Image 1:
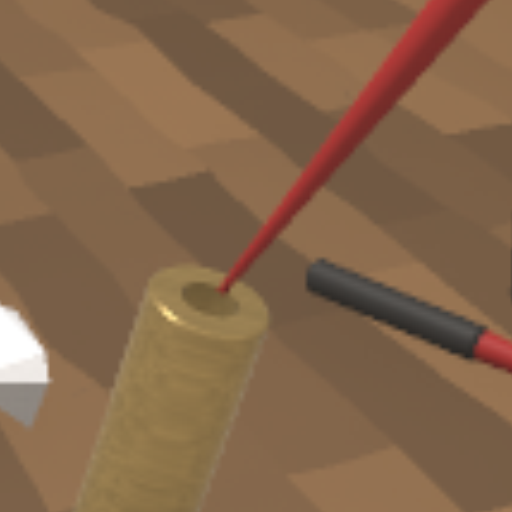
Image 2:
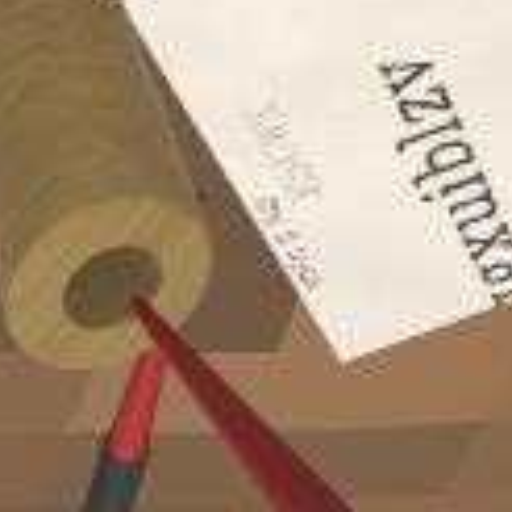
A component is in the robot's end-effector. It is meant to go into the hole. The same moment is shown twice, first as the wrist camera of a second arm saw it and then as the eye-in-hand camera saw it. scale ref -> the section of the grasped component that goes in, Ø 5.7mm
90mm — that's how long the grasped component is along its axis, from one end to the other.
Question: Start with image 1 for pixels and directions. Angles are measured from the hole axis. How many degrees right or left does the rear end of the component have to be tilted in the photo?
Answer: 17.6° left.
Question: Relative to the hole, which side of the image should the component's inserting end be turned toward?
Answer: Right
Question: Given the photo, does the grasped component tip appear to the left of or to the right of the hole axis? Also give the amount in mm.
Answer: 0.9 mm right
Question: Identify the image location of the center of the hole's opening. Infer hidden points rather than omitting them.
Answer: (210, 299)
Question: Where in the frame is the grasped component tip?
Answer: (221, 292)
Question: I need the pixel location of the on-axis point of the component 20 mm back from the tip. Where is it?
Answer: (320, 169)
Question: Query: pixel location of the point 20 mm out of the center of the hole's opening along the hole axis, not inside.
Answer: (260, 156)
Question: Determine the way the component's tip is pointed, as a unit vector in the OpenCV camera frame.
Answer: [-0.57, 0.72, 0.39]
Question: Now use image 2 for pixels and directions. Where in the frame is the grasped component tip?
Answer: (136, 304)
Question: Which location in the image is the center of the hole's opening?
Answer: (113, 287)
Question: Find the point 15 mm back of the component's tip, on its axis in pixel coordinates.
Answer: (232, 417)
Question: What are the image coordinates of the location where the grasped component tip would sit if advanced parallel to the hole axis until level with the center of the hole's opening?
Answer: (130, 283)
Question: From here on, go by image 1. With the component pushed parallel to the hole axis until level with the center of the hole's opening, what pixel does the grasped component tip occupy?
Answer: (216, 305)
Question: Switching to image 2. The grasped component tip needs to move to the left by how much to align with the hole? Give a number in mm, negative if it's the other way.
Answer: 1.2
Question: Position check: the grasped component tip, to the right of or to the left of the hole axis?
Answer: right
